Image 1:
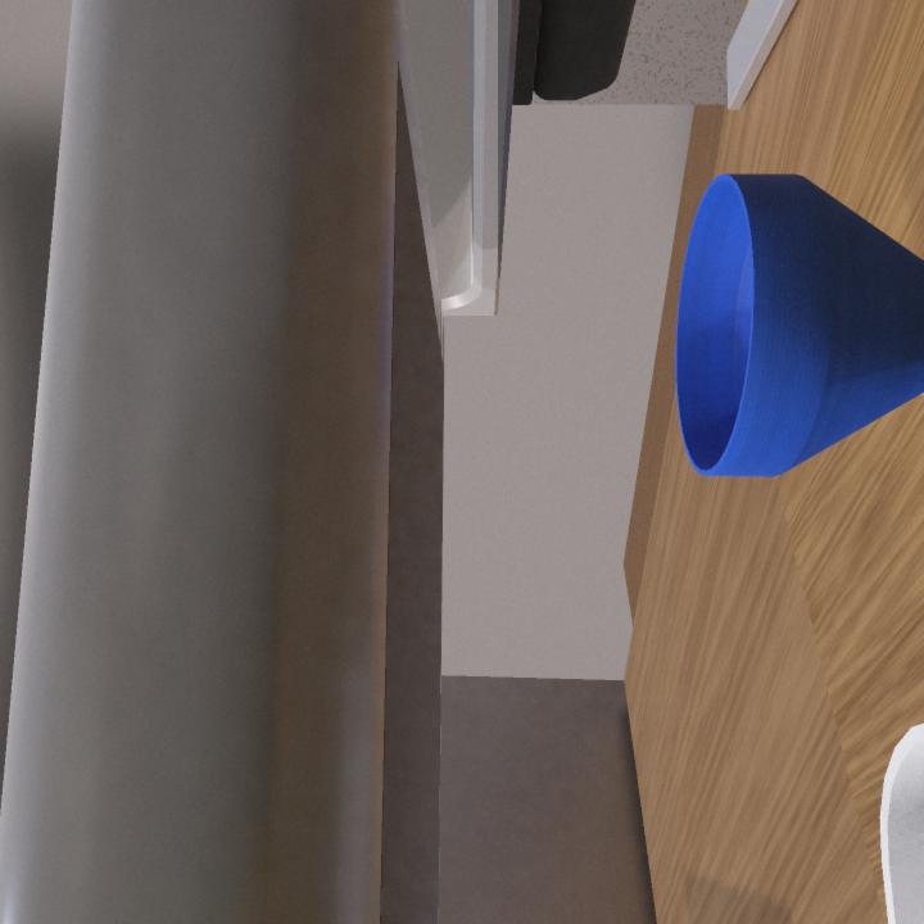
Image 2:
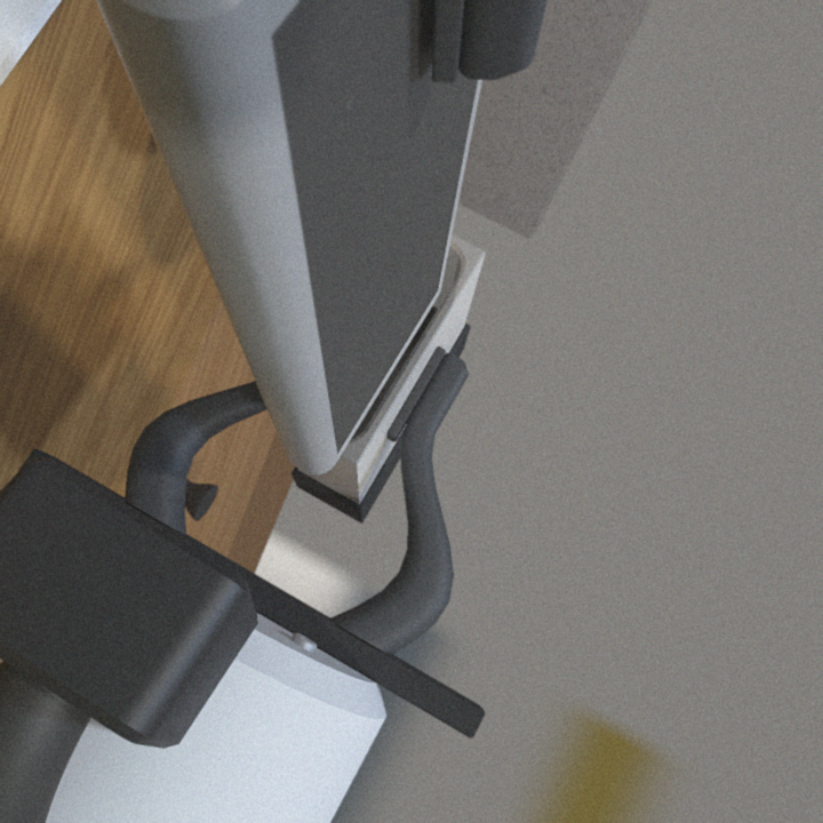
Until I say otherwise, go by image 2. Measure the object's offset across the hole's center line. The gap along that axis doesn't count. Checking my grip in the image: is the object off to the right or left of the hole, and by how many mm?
Left, 4 mm

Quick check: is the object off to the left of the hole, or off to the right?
It's off to the left.

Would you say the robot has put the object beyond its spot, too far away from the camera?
No

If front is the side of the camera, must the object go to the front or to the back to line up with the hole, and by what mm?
To the back, 10 mm.

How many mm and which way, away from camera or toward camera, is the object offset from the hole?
10 mm toward the camera.
